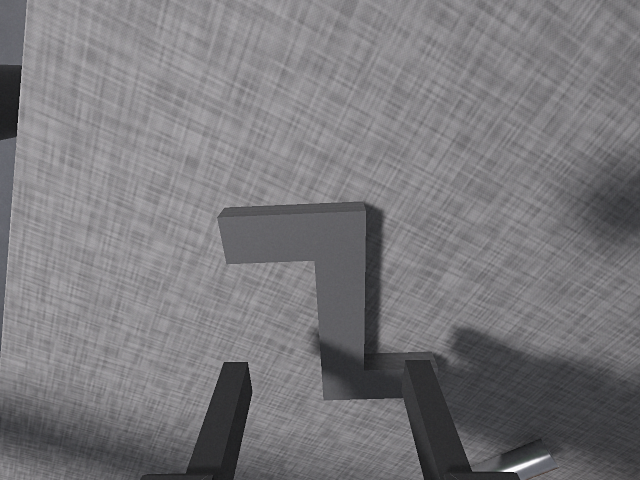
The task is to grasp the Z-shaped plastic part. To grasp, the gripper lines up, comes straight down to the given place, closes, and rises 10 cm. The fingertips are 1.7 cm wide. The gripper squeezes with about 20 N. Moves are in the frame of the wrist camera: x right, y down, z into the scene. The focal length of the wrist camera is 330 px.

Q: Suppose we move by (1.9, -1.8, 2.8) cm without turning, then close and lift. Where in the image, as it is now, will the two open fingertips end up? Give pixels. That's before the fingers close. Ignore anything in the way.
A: (302, 315) and (428, 313)

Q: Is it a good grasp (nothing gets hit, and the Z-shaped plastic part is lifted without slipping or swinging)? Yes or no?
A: Yes

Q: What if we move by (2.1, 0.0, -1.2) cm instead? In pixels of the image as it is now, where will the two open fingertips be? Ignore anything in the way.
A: (302, 391) and (471, 389)

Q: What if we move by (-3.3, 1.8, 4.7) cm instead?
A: (207, 373) and (319, 372)

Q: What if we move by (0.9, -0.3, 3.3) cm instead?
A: (283, 343) and (405, 342)

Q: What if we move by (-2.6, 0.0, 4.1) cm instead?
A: (217, 344) and (333, 342)

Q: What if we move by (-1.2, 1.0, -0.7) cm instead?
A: (214, 411) and (376, 409)

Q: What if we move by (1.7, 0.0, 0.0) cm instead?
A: (293, 377) and (446, 375)

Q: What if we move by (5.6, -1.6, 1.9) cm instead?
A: (383, 323) and (517, 321)
